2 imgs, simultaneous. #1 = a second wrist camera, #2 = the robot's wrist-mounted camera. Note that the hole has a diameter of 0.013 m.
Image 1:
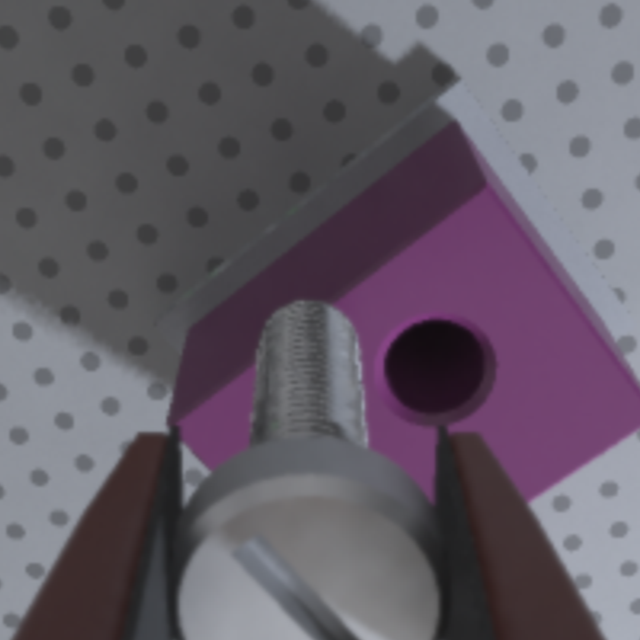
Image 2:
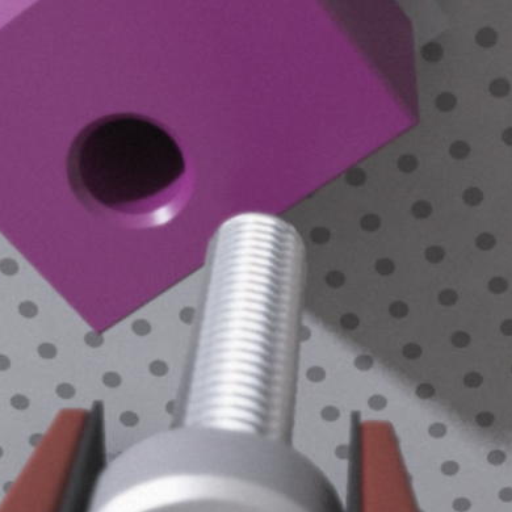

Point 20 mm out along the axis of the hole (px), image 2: (103, 250)
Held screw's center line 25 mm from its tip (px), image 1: (308, 433)
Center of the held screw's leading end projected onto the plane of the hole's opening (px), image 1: (308, 322)
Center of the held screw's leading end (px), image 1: (308, 345)
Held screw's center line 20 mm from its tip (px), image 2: (244, 346)
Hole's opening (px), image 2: (130, 171)
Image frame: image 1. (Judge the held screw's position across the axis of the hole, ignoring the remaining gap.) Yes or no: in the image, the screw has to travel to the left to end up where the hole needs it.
No
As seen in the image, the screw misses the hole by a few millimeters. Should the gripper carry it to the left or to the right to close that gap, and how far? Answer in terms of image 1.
To the right, 15 mm
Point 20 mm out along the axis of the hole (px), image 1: (450, 437)
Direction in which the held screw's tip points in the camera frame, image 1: [0.00, -0.47, 0.88]
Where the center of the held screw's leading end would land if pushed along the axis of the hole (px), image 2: (262, 224)
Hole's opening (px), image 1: (435, 371)
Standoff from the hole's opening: 8 mm
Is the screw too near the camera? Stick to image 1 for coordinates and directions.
Yes
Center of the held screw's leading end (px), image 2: (257, 255)
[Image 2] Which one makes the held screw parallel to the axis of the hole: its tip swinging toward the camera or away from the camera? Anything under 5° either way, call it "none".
none
